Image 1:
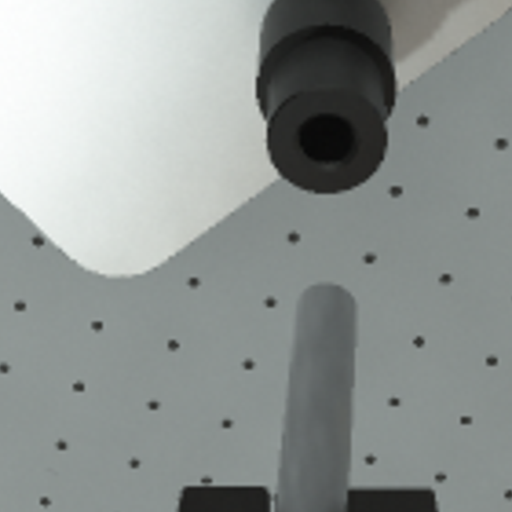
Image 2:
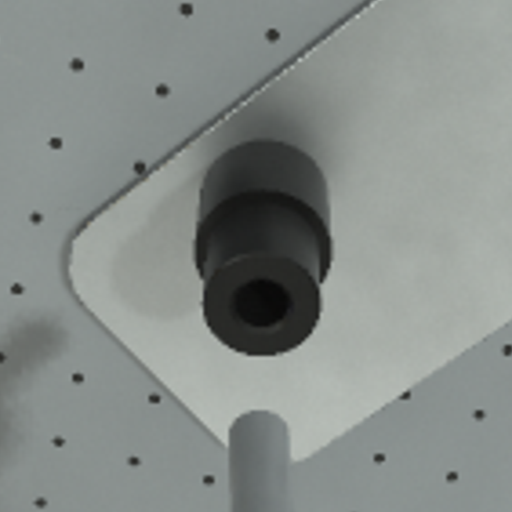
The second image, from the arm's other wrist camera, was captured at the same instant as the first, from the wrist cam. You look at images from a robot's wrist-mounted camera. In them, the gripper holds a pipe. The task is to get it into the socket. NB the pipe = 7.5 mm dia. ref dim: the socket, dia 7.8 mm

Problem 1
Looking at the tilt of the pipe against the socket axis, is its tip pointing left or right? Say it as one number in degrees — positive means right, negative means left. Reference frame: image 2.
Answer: -3
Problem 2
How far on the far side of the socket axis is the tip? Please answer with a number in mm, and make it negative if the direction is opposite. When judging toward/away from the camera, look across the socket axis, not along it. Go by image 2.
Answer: -3.0
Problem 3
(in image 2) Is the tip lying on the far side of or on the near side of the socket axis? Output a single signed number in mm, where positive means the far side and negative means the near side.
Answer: -3.0
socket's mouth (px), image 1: (326, 142)
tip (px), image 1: (326, 309)
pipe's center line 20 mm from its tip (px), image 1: (319, 407)
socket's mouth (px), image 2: (261, 306)
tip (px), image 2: (259, 436)
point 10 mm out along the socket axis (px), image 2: (260, 340)
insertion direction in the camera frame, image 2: [-0.01, -0.49, 0.87]
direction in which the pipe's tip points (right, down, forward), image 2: [-0.05, -0.49, 0.87]
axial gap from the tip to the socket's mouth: 38.8 mm
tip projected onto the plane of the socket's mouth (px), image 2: (262, 288)
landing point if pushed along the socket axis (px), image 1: (325, 160)
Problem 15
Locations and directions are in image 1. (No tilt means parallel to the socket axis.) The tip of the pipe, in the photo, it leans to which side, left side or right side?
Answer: right
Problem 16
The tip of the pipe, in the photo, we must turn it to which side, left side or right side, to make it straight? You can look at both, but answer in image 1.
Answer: left
